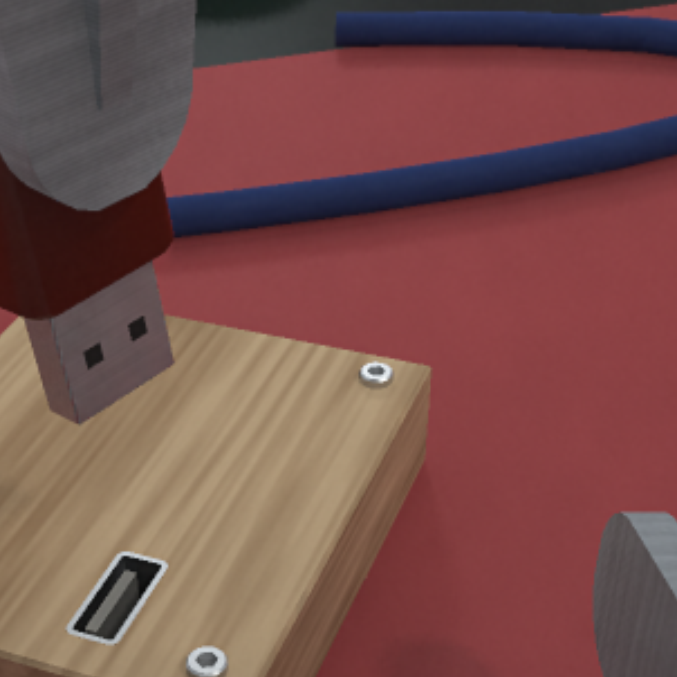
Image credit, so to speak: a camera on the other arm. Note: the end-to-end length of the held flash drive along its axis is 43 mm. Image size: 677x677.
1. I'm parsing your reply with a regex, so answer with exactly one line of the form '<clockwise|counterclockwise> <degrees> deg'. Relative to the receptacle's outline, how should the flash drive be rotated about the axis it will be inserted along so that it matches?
counterclockwise 23 deg
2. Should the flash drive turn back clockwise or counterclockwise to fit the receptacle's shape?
counterclockwise
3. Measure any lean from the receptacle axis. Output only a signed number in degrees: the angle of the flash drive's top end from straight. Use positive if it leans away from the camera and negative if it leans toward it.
3
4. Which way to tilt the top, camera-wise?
Toward the camera.
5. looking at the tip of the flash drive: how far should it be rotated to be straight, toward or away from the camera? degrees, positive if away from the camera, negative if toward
+3°
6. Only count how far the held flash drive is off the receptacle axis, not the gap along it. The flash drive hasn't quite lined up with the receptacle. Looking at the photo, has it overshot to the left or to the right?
It has overshot to the right.
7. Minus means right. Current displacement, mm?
-1.8 mm
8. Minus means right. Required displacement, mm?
1.8 mm
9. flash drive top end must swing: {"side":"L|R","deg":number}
{"side":"R","deg":7}
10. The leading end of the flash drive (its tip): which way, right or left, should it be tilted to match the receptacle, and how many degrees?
Left, 7°
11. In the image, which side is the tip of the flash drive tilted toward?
Right
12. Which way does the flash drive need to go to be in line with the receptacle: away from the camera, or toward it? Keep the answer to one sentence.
It needs to go toward the camera.
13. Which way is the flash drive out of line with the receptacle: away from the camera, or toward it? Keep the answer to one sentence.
It is out of line away from the camera.
